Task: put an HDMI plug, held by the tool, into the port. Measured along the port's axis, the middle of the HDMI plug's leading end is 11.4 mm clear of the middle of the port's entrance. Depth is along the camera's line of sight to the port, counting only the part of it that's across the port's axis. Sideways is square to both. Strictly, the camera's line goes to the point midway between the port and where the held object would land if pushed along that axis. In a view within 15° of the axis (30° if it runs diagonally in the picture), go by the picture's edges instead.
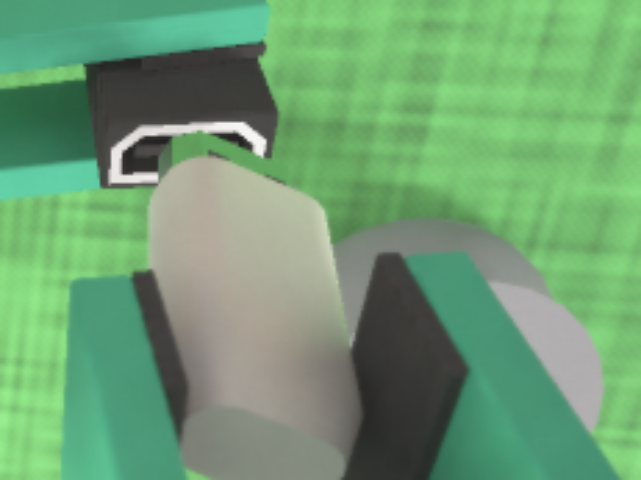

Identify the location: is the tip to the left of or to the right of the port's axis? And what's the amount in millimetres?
3.9 mm right

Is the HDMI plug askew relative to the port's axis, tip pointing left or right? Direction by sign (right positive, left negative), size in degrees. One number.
+6

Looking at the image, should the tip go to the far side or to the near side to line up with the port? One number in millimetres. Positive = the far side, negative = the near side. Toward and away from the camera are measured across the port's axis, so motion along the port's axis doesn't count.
+3.8

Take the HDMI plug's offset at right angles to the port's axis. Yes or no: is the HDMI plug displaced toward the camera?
Yes

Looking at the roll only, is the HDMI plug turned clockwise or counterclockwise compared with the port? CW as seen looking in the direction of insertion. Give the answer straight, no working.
clockwise

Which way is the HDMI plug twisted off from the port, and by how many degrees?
Clockwise, 25°

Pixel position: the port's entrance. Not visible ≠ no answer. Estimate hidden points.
(187, 152)

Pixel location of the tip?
(231, 165)

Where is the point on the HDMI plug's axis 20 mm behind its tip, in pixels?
(241, 280)

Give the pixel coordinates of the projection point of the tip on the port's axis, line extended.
(200, 207)

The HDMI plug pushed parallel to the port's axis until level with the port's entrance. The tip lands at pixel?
(215, 111)
